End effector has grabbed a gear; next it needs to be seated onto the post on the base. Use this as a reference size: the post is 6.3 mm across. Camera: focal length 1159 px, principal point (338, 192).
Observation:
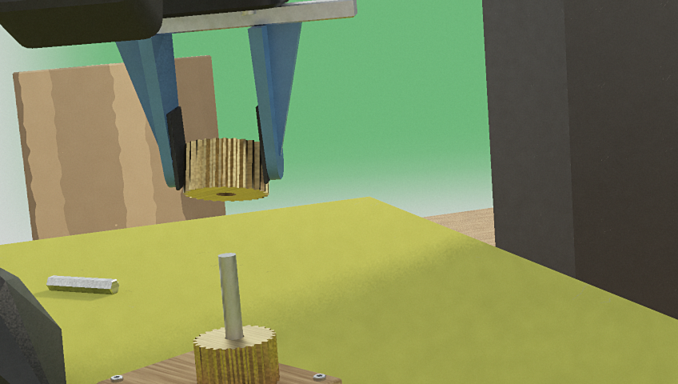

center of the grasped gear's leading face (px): (226, 194)
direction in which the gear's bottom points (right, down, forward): [0.01, 0.98, -0.18]
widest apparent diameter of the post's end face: 18 px
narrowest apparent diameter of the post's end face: 4 px
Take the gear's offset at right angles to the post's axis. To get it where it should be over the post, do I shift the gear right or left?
left
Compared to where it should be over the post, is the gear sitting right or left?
right
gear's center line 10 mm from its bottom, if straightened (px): (223, 165)
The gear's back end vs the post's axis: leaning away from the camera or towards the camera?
away
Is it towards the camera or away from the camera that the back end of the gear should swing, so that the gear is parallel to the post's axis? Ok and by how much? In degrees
19° towards
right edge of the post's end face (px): (235, 254)
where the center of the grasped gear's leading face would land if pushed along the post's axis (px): (231, 256)
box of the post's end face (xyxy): [217, 252, 235, 257]
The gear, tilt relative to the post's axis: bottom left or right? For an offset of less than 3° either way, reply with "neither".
left
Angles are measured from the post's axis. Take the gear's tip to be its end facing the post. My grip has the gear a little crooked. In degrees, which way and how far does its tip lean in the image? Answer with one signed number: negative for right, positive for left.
6°
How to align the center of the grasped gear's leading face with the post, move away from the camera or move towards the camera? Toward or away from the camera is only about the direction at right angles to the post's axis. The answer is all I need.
away
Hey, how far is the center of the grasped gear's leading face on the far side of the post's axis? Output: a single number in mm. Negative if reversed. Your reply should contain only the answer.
-4
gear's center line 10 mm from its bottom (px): (226, 165)
